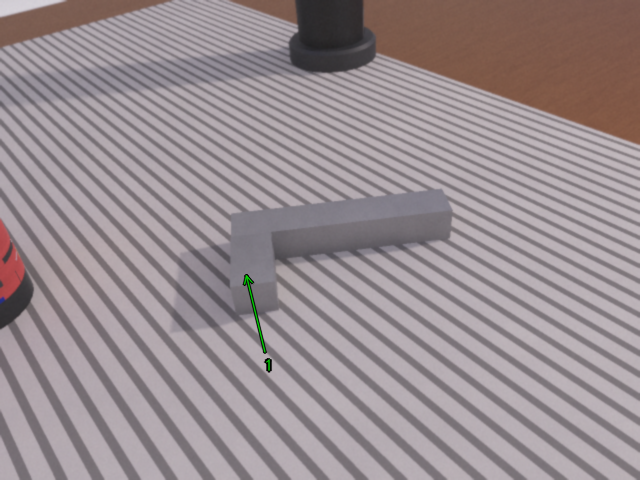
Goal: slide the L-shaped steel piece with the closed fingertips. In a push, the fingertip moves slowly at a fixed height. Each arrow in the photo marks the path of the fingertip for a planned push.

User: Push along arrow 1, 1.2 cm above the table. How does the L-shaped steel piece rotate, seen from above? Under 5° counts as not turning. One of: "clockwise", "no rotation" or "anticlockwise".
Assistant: clockwise
